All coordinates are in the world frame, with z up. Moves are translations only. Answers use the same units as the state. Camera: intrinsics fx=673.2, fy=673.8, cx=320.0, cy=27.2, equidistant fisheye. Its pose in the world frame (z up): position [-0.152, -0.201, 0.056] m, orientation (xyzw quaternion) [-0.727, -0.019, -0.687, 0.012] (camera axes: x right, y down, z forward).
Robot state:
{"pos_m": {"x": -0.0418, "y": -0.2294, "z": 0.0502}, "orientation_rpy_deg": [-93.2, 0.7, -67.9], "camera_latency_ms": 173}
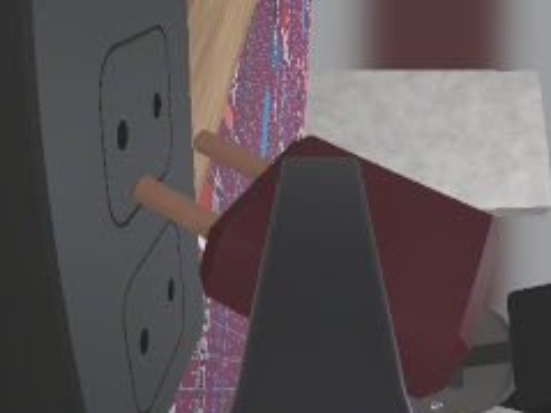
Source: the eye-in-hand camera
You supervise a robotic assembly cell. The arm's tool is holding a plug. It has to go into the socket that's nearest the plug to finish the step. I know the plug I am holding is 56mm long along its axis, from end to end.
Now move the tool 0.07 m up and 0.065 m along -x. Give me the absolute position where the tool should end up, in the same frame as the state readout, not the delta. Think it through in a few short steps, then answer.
Now at {"x": -0.0418, "y": -0.2294, "z": 0.0502}
Move by {"x": -0.0650, "y": 0.0000, "z": 0.0700}
x: -0.0418 - 0.0650 = -0.1068
y: -0.2294 + 0.0000 = -0.2294
z: 0.0502 + 0.0700 = 0.1202
Answer: {"x": -0.1068, "y": -0.2294, "z": 0.1202}
